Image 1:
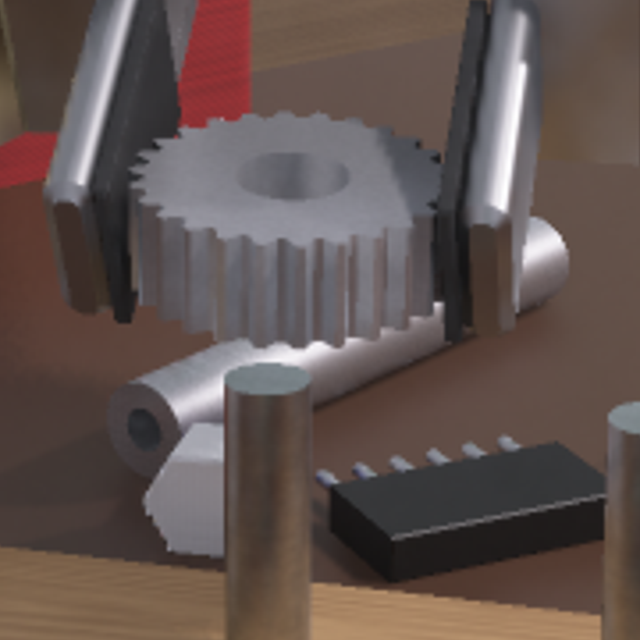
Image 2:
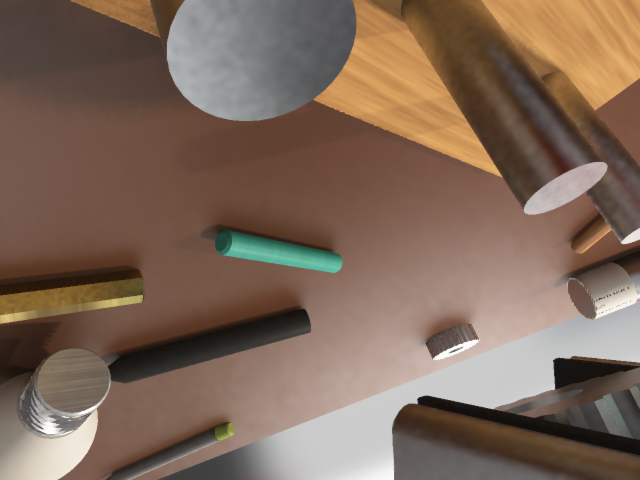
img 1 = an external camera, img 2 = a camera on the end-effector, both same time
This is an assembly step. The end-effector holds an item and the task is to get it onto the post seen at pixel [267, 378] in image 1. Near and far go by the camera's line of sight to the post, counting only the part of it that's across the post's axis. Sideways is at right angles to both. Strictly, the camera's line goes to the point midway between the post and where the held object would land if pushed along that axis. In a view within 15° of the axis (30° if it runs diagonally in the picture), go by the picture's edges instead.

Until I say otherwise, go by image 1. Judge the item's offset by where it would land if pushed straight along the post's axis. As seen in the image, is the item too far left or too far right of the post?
Too far right
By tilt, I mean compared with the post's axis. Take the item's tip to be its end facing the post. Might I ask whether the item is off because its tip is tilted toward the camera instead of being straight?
No
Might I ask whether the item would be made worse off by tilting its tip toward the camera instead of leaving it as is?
No
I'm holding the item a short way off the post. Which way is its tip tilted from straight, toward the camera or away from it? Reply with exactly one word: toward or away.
away
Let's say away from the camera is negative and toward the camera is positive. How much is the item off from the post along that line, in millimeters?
+19.2 mm
